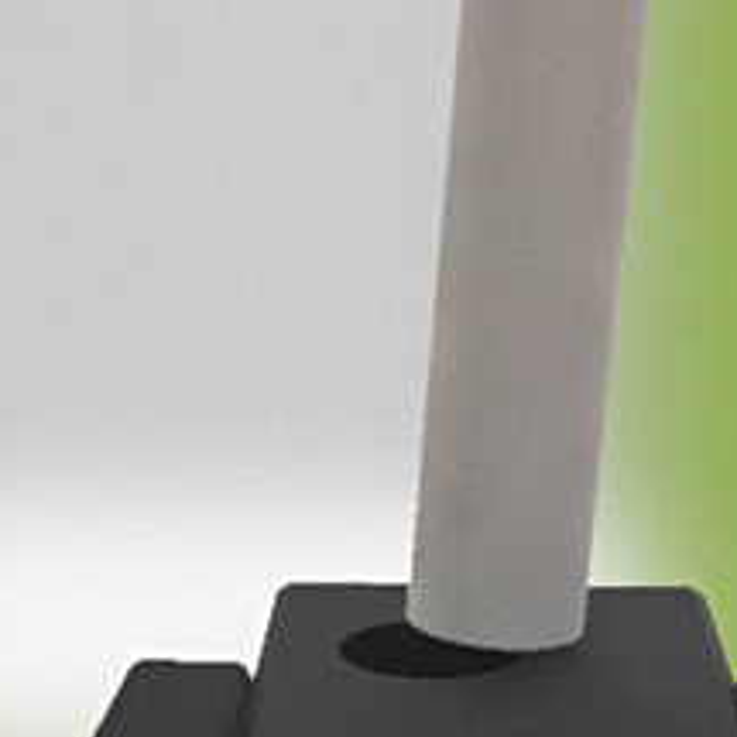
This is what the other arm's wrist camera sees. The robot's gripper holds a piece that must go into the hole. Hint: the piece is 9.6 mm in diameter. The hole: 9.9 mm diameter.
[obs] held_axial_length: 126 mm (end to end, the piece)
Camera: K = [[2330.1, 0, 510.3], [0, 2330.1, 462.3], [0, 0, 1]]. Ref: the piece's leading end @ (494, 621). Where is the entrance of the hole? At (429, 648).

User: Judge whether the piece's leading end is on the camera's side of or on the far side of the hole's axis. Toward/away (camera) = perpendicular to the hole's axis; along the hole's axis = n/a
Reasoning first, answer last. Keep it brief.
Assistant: Tip at (494, 621), hole at (429, 648)
Gap along the axis ≈ 1.1 mm
Pushed straight in, it lands at (494, 640)
Its miss has a component of 9.2 px away from the camera
Scale that way ≈ 5.83 px/mm
Offset = 9.2 / 5.83 = 1.6 mm
Final answer: far side

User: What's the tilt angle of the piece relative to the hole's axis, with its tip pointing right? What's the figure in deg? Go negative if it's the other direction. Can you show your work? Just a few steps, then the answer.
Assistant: Tip at (494, 621)
30 mm back along its center line: (549, 62)
If it were straight, that would be at (507, 60)
The difference has a component of 42.2 px right
At about 19.55 px/mm, that's 42.2 / 19.55 = 2.2 mm
Its back end leans asin(2.2 / 30) = 4° that way, so its tip points left
Final answer: -4

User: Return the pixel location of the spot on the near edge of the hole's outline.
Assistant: (428, 679)

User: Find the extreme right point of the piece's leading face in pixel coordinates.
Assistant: (582, 629)

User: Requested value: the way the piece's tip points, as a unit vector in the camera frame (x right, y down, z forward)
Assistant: [-0.09, 0.97, 0.22]

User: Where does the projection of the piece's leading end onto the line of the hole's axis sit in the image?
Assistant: (430, 629)
